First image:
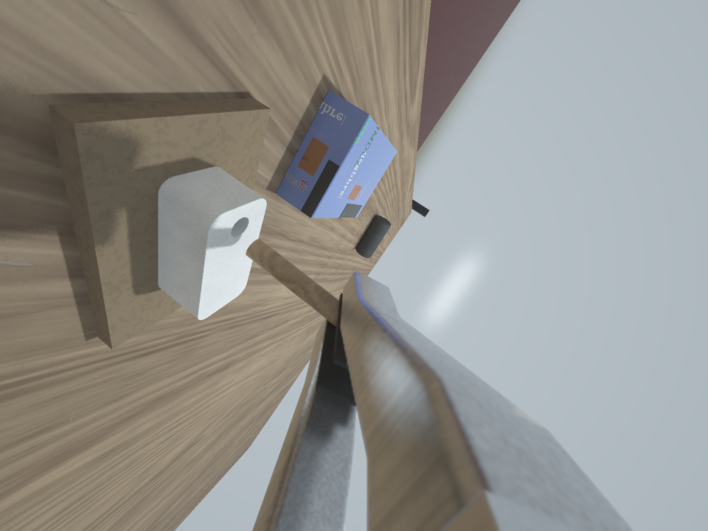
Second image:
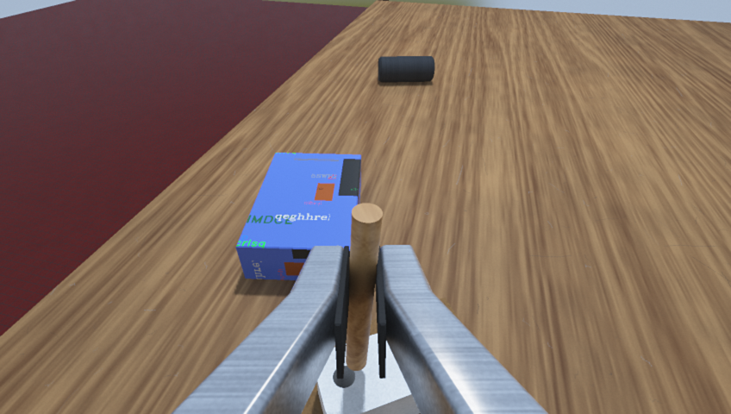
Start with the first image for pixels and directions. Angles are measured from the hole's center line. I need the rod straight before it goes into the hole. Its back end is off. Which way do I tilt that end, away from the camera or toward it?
Toward the camera.
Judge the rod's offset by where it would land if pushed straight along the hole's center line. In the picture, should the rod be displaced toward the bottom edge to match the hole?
No
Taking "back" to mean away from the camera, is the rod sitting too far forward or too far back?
too far back
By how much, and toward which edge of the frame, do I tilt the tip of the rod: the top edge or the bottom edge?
2° toward the bottom edge
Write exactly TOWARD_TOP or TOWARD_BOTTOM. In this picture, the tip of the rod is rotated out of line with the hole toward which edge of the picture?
TOWARD_TOP
